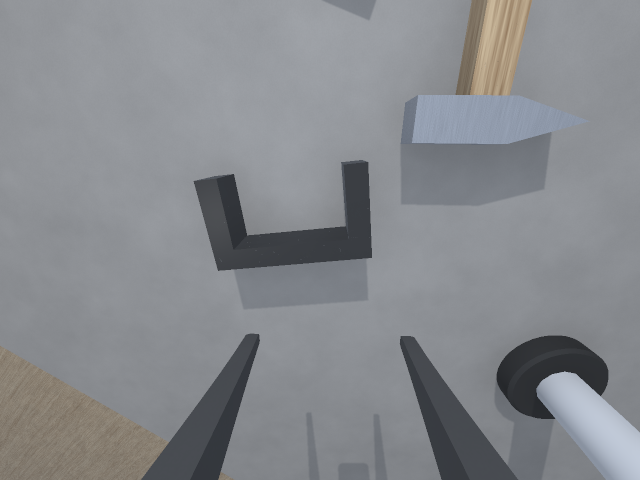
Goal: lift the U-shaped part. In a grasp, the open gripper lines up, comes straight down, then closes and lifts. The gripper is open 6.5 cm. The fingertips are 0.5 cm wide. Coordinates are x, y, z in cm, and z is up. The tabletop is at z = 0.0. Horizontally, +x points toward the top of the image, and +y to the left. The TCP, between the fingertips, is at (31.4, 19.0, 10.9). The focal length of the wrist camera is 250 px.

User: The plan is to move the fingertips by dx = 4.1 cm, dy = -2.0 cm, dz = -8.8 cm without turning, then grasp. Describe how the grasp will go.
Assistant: It's held firmly, and lifts cleanly.
